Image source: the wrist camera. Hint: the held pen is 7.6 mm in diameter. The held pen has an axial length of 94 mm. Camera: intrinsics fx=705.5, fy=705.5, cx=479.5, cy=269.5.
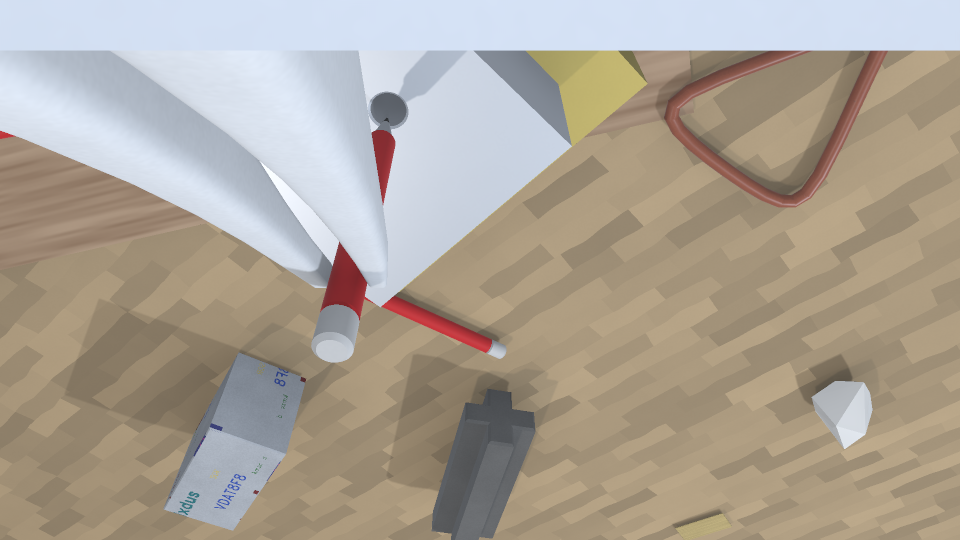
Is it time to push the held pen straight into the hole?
Yes. It's lined up and straight, so guide it straight in.
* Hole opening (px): (388, 110)
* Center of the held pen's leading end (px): (386, 118)
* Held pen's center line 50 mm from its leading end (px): (363, 215)
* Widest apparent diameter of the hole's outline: 36 px
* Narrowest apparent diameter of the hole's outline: 33 px
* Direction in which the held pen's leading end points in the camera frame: [0.00, -0.61, 0.79]
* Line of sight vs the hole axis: 25.8 deg
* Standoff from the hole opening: 0.36 cm
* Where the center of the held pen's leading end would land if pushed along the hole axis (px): (388, 113)
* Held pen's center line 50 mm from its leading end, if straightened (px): (363, 215)
